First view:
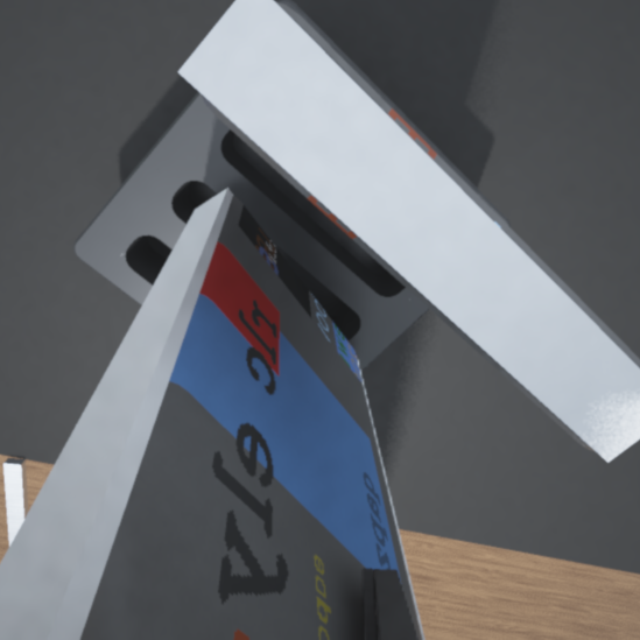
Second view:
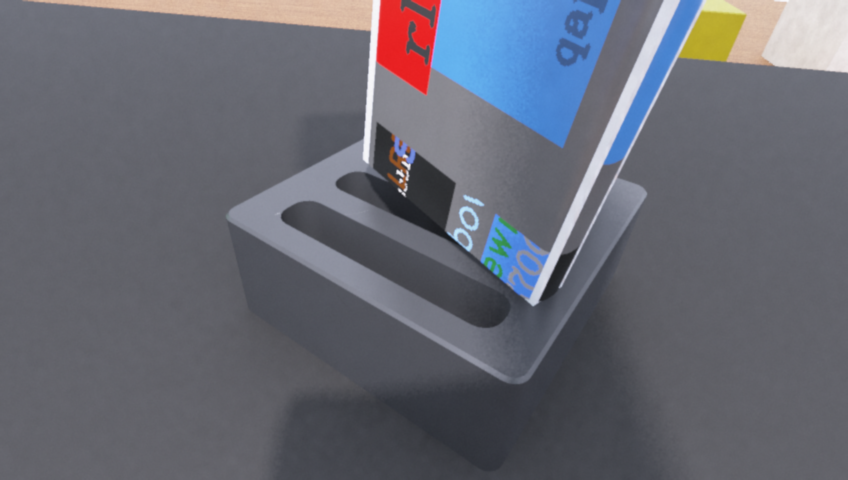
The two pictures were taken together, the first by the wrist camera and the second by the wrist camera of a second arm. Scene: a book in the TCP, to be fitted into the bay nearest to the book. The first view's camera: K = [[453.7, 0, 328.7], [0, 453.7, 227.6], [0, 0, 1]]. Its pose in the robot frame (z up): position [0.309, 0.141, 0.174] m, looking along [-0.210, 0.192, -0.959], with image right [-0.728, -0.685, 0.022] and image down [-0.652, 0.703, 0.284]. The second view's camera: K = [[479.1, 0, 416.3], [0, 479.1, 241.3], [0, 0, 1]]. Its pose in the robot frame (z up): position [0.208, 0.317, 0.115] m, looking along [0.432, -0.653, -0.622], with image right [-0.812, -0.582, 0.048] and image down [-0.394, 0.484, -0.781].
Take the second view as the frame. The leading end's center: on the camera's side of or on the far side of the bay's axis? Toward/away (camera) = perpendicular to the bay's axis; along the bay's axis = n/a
camera's side

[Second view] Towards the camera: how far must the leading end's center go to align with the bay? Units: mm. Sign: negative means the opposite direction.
-6

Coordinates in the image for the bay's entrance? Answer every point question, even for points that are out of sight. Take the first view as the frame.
(270, 267)

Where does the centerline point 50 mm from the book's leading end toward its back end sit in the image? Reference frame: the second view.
(486, 74)

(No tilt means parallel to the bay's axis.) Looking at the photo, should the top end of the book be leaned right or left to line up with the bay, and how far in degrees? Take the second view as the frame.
Left, 5°

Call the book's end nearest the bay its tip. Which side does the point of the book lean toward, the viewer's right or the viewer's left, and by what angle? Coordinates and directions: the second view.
The viewer's left, 5°

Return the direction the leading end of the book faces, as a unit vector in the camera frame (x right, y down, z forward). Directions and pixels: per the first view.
[-0.09, -0.37, 0.93]

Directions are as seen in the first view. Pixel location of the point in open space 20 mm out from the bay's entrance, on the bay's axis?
(264, 289)

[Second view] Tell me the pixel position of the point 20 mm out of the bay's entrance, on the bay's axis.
(437, 166)

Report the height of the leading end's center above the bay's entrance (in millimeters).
5 mm

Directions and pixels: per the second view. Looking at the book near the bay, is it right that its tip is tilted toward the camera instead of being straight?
No

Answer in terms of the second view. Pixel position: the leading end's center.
(452, 216)

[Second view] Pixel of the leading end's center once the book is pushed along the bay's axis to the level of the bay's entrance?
(451, 228)

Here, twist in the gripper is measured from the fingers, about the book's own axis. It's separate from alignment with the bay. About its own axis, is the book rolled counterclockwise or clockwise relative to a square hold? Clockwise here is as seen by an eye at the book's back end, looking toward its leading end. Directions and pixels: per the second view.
counterclockwise

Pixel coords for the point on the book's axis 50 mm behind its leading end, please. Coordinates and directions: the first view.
(284, 384)

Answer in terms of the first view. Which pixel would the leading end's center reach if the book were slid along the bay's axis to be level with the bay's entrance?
(285, 285)

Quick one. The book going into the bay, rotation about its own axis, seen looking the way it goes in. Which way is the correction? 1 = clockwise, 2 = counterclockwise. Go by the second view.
2

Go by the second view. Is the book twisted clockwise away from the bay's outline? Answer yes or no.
Yes

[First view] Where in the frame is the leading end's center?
(284, 290)

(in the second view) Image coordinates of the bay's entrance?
(433, 216)

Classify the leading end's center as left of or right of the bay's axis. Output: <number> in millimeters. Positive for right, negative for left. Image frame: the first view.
7

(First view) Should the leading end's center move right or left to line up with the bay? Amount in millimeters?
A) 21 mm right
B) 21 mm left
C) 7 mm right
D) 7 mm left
D

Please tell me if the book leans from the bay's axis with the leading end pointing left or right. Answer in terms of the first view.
left

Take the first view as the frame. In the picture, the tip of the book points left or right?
left
